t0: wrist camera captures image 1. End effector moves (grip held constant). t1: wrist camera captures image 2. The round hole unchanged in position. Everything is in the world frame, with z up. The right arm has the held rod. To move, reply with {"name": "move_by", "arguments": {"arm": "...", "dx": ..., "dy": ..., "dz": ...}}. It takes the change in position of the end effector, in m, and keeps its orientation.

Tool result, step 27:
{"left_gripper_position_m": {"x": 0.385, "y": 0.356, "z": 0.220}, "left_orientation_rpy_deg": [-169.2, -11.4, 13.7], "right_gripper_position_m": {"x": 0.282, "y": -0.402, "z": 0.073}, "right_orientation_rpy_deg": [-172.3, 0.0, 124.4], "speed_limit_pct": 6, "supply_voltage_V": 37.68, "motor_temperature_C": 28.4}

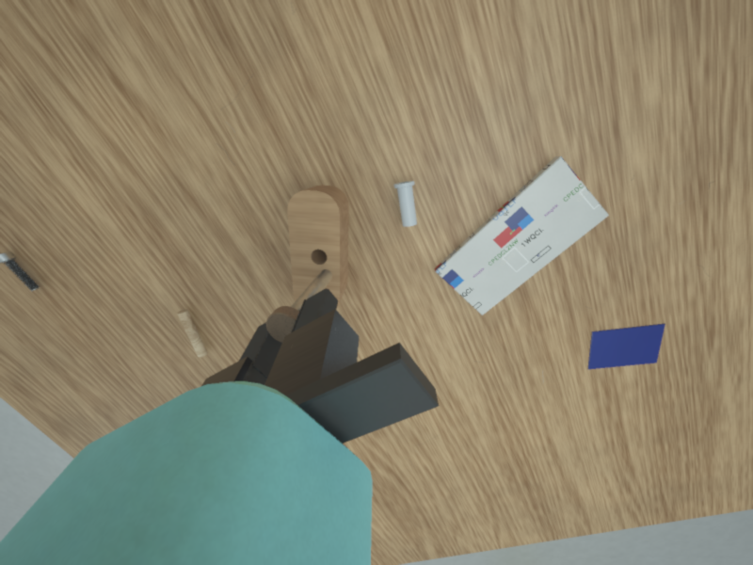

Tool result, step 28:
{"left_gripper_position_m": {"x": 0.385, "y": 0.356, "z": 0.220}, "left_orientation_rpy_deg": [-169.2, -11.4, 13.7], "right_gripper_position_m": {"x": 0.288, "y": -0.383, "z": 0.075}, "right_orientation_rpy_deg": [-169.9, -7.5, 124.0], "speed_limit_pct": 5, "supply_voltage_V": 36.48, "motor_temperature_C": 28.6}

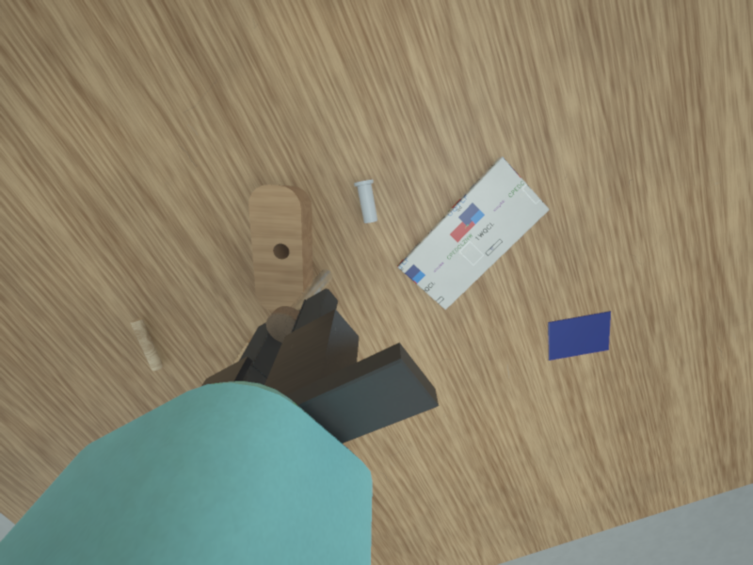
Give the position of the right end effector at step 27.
{"x": 0.282, "y": -0.402, "z": 0.073}
